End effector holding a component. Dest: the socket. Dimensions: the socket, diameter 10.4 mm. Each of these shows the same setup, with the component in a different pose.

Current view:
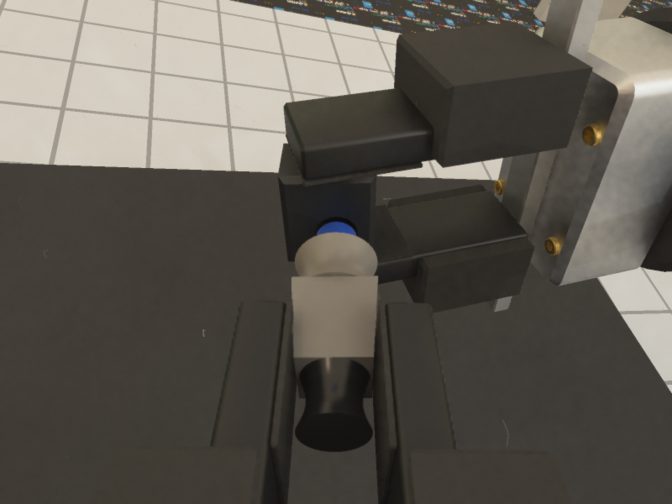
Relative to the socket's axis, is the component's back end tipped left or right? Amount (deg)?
0 degrees
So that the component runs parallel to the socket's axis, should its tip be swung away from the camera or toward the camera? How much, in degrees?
0 degrees
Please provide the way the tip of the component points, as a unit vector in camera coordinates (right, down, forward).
[0.01, -0.66, 0.75]

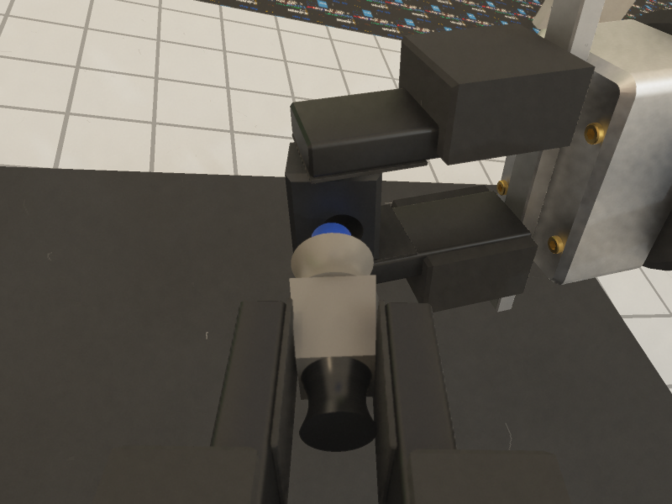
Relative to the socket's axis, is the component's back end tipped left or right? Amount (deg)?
right, 2 degrees
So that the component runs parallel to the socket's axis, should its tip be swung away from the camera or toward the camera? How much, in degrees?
0 degrees
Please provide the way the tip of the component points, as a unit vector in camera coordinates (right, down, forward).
[-0.03, -0.65, 0.76]

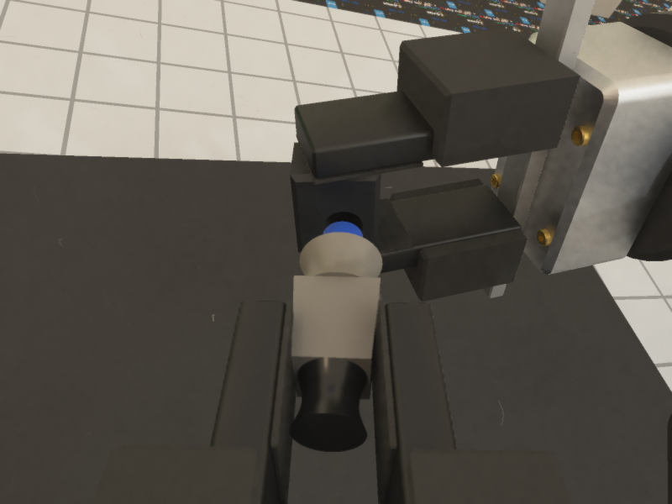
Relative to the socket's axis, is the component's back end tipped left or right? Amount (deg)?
left, 3 degrees
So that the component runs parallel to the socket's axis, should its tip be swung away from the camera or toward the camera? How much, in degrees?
toward, 1 degree
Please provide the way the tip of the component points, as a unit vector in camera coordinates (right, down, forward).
[0.06, -0.66, 0.74]

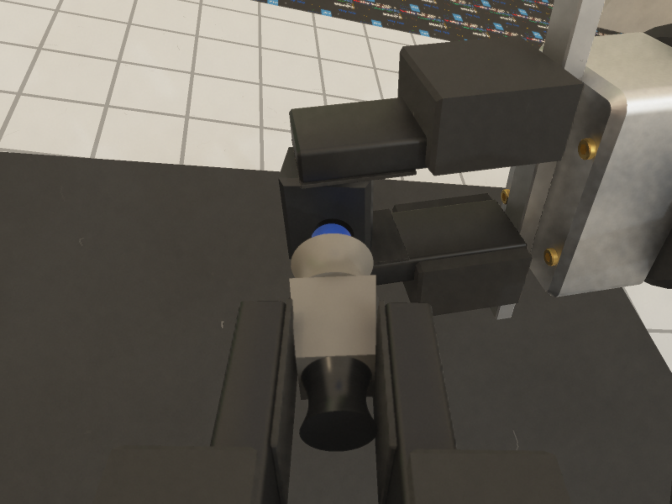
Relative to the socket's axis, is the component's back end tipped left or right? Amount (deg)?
right, 7 degrees
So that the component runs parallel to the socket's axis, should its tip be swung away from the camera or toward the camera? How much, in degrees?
toward, 2 degrees
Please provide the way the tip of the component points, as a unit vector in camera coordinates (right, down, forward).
[-0.03, -0.65, 0.76]

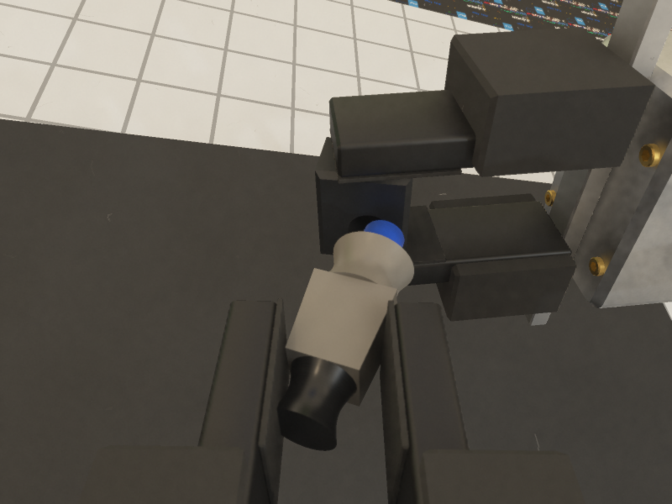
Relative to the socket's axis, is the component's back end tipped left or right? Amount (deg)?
left, 10 degrees
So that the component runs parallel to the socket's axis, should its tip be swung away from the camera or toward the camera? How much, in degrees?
away, 3 degrees
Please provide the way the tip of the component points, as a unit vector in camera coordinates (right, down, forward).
[0.34, -0.67, 0.66]

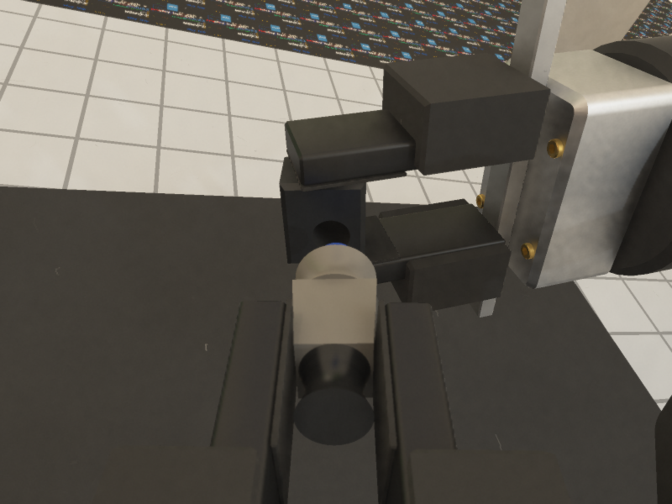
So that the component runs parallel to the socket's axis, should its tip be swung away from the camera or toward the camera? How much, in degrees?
toward, 8 degrees
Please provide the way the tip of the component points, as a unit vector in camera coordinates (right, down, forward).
[0.01, -0.49, 0.87]

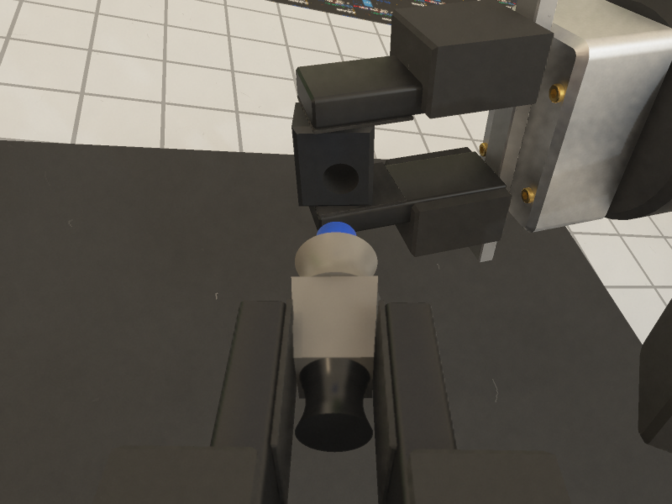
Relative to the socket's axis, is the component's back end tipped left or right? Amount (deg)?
0 degrees
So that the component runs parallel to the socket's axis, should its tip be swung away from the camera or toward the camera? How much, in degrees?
0 degrees
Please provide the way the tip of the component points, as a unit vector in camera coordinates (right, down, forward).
[0.01, -0.66, 0.75]

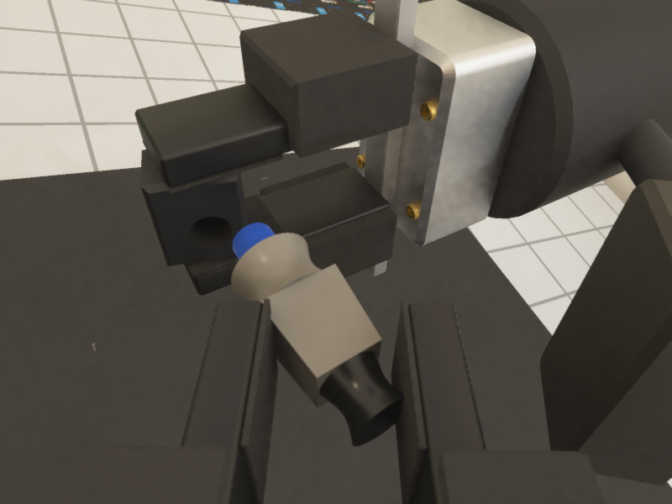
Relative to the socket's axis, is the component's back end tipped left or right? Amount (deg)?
right, 19 degrees
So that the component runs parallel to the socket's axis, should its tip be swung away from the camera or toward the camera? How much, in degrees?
away, 4 degrees
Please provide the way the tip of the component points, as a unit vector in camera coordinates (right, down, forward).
[-0.55, -0.64, 0.54]
